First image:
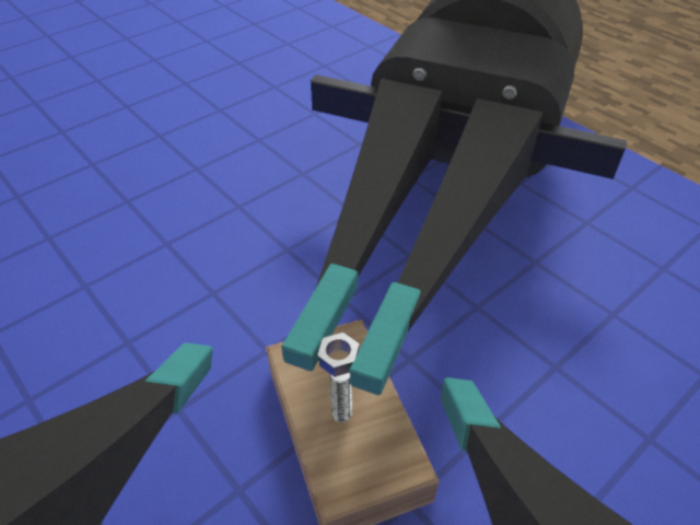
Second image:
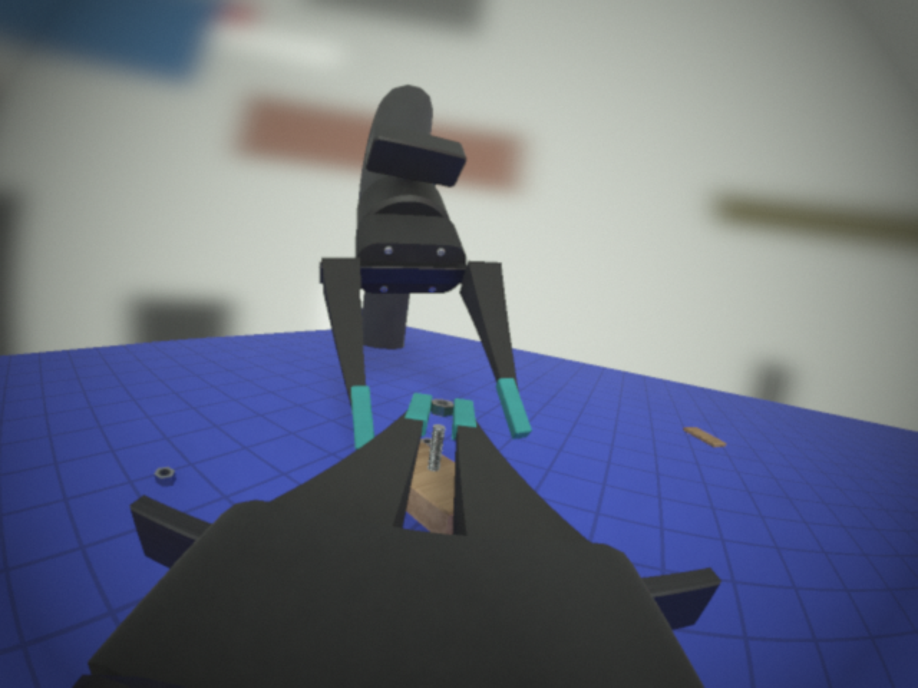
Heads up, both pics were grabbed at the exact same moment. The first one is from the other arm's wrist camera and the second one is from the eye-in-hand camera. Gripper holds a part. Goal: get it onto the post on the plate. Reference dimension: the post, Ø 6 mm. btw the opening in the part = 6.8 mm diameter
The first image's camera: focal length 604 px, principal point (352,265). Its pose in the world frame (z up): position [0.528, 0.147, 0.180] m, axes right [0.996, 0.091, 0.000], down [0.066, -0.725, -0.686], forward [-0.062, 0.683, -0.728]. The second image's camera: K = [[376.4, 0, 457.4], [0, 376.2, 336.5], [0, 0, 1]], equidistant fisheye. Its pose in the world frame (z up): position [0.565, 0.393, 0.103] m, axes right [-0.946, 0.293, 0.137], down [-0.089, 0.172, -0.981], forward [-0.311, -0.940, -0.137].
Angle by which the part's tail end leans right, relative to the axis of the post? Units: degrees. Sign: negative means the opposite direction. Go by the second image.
1

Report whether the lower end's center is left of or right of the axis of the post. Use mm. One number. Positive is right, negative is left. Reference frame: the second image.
0.1
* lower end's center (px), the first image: (339,360)
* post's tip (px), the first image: (340,372)
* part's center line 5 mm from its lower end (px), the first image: (338,349)
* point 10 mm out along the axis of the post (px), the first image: (340,351)
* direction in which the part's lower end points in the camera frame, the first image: [0.02, 0.69, 0.72]
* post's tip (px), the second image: (439,426)
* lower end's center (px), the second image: (441,413)
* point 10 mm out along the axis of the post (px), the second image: (441,406)
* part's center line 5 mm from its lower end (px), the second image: (442,403)
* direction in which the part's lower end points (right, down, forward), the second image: [-0.16, 0.98, 0.13]
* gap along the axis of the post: 6.5 mm
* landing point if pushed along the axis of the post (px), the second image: (439,426)
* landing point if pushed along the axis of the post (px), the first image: (339,374)

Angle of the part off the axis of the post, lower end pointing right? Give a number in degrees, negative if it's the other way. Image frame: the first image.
1
